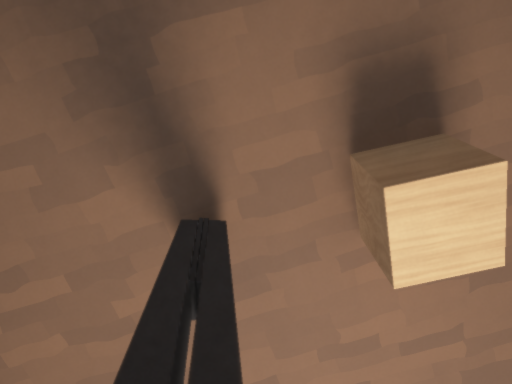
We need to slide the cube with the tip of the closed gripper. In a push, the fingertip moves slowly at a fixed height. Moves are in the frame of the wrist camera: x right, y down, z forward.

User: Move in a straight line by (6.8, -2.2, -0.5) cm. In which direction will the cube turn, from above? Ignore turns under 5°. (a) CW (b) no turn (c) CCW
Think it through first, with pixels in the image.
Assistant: The push goes from (204, 235) to (393, 174).
In the image, it goes mostly right.
The center of mass is at (420, 205). Projected to the push's height, it's at (404, 191).
The push's line passes above the center of mass.
Pushing right, above the center of mass, turns it clockwise.
Answer: a

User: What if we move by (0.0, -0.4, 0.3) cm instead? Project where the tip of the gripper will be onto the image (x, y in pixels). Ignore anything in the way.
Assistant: (206, 223)

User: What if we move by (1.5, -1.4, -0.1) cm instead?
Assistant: (245, 196)

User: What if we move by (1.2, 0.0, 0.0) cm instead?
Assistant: (237, 235)
